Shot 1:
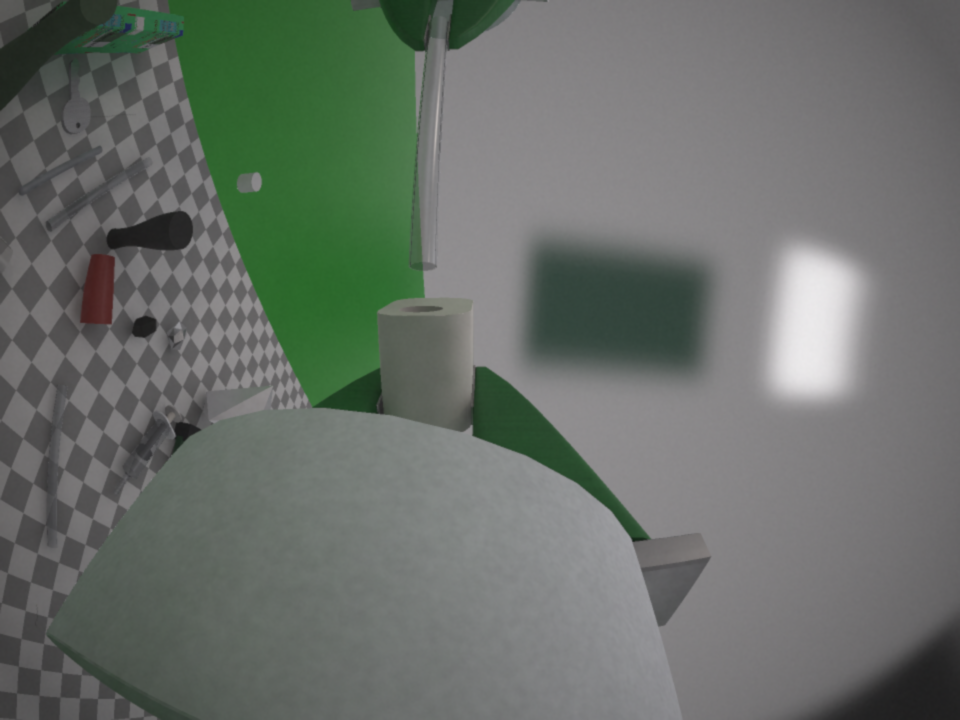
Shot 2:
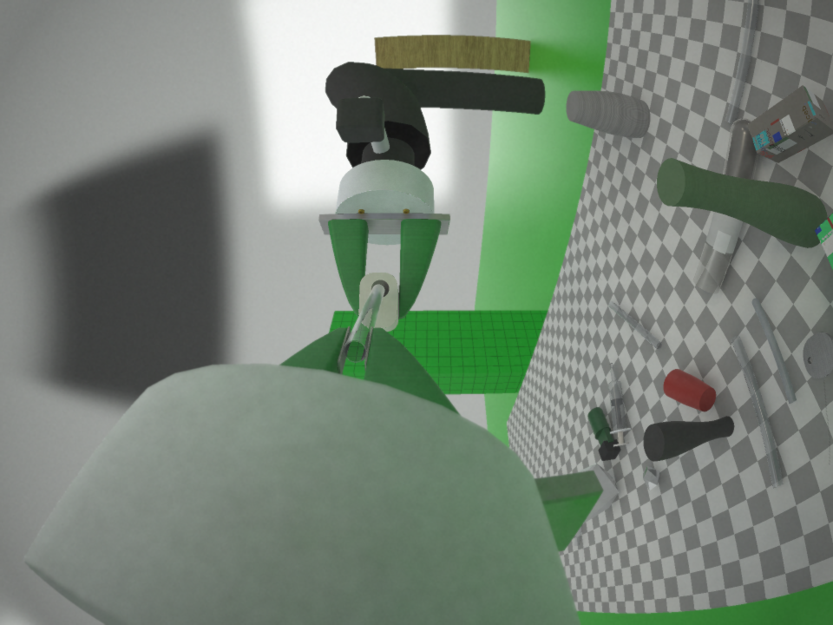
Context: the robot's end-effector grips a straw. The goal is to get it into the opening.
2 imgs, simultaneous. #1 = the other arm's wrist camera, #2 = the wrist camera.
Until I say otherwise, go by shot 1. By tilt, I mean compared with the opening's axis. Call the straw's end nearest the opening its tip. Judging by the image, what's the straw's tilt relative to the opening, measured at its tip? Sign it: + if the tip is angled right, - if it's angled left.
-3°

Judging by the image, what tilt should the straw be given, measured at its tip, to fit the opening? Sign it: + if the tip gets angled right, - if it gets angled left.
3°

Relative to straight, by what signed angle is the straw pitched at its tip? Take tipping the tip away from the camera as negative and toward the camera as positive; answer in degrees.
+22°

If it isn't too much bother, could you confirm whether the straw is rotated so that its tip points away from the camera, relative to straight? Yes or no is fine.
No

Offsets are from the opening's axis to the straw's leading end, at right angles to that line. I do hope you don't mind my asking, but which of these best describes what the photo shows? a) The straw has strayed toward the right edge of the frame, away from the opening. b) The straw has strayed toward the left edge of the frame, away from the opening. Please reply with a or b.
a

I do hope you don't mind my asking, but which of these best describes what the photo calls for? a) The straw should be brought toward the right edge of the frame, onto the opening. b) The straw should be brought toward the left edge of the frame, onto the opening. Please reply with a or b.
b

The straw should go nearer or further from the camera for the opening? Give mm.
Nearer, 3.3 mm.
